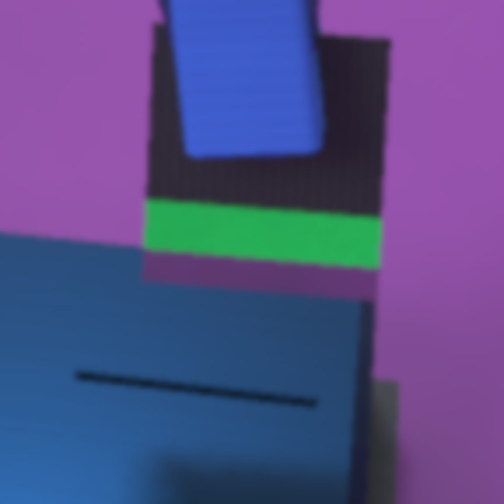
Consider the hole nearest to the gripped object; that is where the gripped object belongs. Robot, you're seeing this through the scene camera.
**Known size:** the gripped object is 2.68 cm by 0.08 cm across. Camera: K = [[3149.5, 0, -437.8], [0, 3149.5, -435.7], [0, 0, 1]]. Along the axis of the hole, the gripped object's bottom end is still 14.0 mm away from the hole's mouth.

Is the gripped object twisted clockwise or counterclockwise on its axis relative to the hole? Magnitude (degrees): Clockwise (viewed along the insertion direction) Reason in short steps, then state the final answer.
Across its leading end, its midline runs from (145, 279) to (374, 299)
Matched to the hole, that would run from (145, 276) to (374, 302)
So it's rolled about 4° counterclockwise
So: Counterclockwise, 4 deg
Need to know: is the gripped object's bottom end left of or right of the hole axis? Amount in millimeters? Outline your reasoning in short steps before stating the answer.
Leading end at (258, 289), hole at (194, 388)
Gap along the axis ≈ 14.0 mm
Pushed straight in, it lands at (254, 396)
Its miss has a component of 60.2 px right
Scale that way ≈ 8.69 px/mm
Offset = 60.2 / 8.69 = 6.9 mm
So: Right, 6.9 mm
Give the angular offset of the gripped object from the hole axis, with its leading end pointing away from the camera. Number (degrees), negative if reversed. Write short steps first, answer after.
If it were straight, the gripped object would be seen about 62° from end-on
It's seen about 67° from end-on
Its rear end leans 67 - 62 = 5° away from the camera, so its leading end points towards the camera
So: -5
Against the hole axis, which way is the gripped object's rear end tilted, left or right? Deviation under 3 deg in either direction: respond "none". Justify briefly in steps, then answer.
Leading end at (258, 289)
10 mm back along its center line: (262, 208)
If it were straight, that would be at (261, 211)
The difference has a component of 0.8 px right
At about 8.87 px/mm, that's 0.8 / 8.87 = 0.1 mm
Its rear end leans asin(0.1 / 10) = 1° that way, so its leading end points left
So: none
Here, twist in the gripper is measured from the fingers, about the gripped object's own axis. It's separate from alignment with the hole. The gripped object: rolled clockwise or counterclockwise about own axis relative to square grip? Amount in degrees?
Counterclockwise, 4 deg
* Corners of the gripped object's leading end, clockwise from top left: (145, 278), (373, 297), (374, 300), (145, 281)
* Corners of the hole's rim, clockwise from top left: (77, 371), (315, 398), (314, 406), (76, 378)
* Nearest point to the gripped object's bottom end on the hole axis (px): (198, 282)
